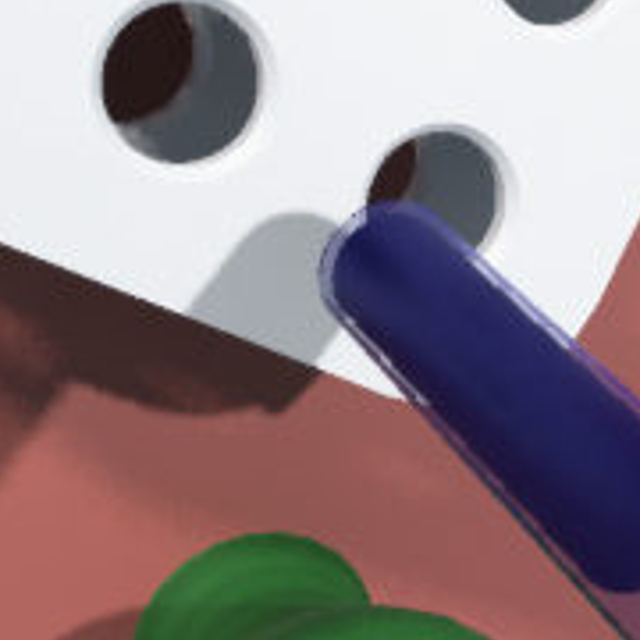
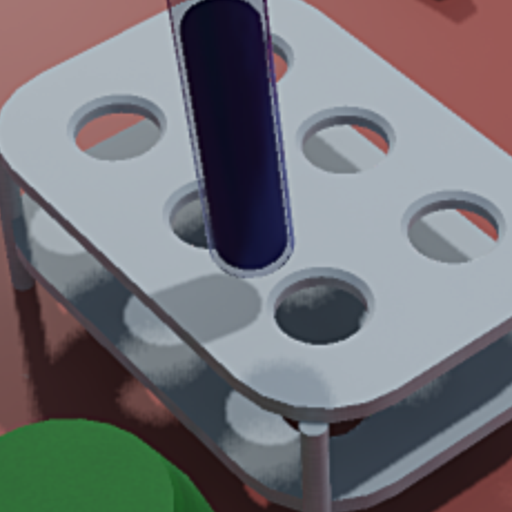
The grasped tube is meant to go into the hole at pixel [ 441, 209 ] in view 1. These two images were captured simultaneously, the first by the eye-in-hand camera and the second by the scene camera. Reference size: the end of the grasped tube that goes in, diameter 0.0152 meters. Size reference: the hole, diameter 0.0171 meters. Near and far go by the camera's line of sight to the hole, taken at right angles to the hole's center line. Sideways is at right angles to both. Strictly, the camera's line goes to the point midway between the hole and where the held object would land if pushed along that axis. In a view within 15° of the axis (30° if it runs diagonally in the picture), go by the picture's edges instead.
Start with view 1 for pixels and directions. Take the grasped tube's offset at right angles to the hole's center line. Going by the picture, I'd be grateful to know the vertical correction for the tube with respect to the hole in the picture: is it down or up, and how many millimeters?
Up, 8.5 mm

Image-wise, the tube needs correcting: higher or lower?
Higher

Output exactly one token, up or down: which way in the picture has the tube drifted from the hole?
down

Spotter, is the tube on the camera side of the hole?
Yes

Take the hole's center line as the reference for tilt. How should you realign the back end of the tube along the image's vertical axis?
Tilt it up

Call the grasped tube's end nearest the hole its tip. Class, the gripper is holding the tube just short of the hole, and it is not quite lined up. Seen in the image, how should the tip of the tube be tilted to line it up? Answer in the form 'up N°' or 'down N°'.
down 6°

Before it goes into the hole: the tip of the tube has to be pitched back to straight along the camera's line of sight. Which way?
Away from the lens

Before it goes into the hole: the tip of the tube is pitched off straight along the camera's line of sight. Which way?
Toward the lens

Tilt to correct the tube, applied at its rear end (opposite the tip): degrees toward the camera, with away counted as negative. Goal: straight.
6°
